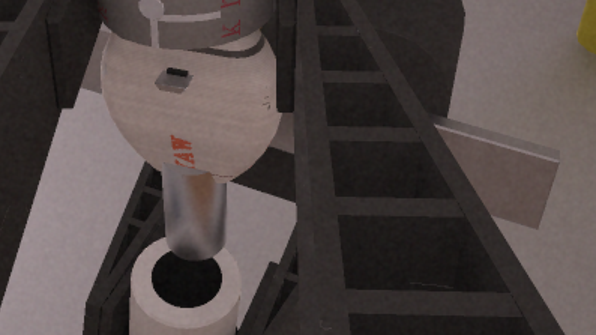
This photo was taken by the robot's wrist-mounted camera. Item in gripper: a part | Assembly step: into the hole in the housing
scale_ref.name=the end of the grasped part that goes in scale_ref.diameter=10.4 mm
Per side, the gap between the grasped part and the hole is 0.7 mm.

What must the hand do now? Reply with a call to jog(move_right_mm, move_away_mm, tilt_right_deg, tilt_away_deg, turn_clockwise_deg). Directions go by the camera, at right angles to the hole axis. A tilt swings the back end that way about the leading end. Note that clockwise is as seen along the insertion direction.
jog(-1.1, -3.9, 5, -3, 0)

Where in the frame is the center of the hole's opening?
(186, 276)

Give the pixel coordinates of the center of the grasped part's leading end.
(196, 237)

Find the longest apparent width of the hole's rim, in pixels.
71

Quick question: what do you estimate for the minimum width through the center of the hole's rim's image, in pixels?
60

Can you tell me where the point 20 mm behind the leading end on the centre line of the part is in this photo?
(193, 144)

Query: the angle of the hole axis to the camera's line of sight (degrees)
38

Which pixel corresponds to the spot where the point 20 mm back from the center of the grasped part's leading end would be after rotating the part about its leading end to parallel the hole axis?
(204, 150)

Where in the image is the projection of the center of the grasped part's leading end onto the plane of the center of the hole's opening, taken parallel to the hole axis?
(194, 257)
